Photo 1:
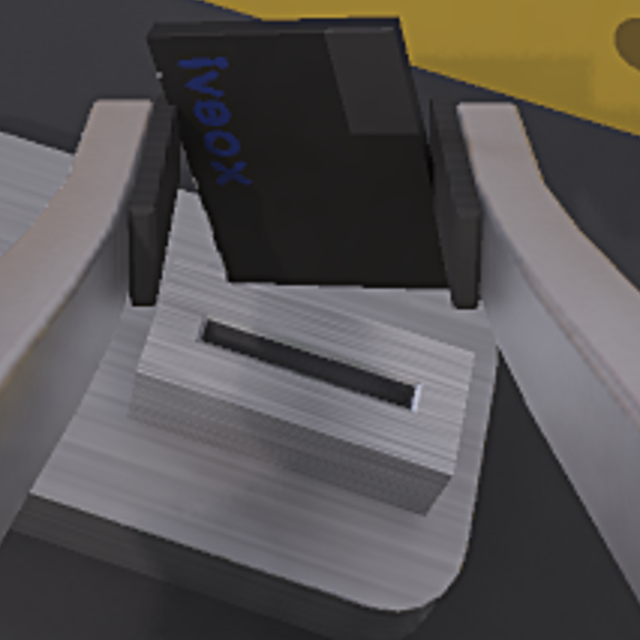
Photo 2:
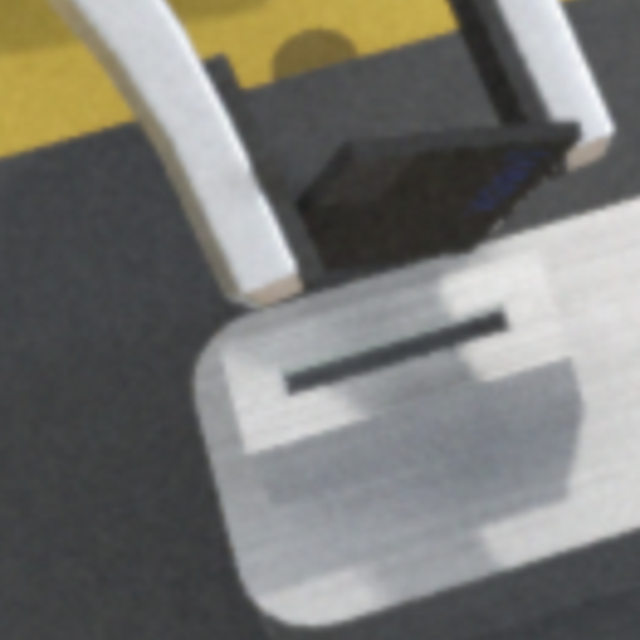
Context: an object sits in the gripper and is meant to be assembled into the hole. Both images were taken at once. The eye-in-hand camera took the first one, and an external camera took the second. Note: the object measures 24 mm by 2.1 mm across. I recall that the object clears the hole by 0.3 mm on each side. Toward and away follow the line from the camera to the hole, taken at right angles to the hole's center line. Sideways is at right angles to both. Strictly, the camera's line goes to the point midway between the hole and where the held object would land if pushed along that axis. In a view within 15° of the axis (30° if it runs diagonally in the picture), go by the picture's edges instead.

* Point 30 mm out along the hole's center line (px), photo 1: (358, 238)
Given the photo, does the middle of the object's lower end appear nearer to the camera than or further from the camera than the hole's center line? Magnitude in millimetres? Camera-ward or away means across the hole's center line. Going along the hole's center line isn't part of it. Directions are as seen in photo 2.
0.1 mm further
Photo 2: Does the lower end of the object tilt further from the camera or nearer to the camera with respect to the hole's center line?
Further
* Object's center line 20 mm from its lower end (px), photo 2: (426, 185)
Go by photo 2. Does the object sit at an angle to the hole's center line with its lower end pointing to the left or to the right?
Left
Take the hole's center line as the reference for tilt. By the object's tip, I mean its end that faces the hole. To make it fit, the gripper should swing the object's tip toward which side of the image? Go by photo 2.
Right
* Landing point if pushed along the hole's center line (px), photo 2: (394, 349)
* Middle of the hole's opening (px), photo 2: (394, 350)
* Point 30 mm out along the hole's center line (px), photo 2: (345, 214)
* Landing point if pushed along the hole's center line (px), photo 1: (309, 362)
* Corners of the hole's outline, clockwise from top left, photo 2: (281, 373), (500, 307), (506, 327), (287, 393)
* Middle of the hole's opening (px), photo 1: (309, 362)
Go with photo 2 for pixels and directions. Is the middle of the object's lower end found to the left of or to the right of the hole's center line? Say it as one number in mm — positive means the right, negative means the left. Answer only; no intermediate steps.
0.0
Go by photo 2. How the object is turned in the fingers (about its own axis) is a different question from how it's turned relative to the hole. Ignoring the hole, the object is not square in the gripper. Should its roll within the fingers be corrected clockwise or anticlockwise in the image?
Anticlockwise
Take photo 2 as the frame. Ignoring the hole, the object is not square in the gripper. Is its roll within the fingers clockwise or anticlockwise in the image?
Clockwise
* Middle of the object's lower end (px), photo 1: (341, 280)
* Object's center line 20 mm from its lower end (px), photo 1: (297, 127)
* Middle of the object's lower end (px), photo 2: (360, 257)
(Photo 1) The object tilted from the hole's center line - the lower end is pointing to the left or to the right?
Right
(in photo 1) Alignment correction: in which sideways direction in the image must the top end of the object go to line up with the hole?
Right
